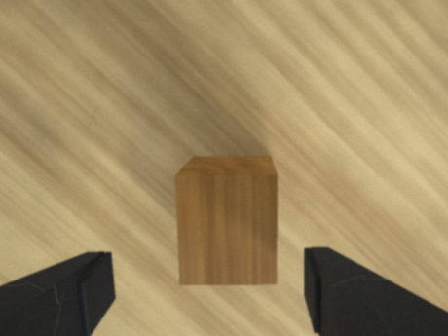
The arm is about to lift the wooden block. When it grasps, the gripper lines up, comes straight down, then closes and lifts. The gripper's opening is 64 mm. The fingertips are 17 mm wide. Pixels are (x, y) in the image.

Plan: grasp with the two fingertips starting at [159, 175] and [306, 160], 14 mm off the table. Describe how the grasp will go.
It's held firmly, and lifts cleanly.
